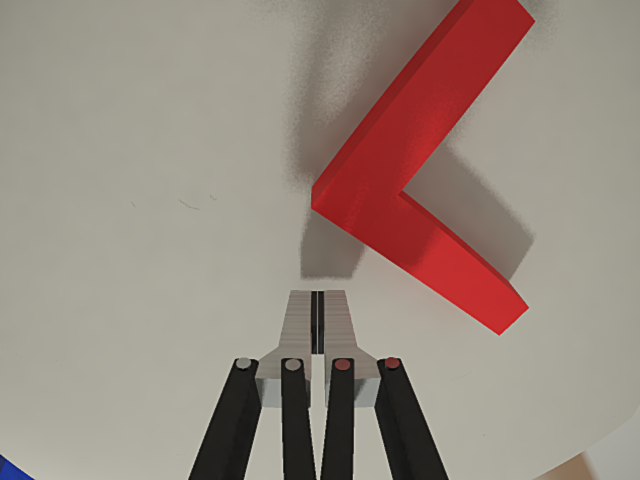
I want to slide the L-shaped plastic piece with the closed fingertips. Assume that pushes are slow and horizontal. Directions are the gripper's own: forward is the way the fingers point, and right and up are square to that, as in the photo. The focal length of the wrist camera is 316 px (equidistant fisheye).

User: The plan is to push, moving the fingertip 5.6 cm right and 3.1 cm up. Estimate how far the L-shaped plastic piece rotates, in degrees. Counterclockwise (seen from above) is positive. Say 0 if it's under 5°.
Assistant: 24
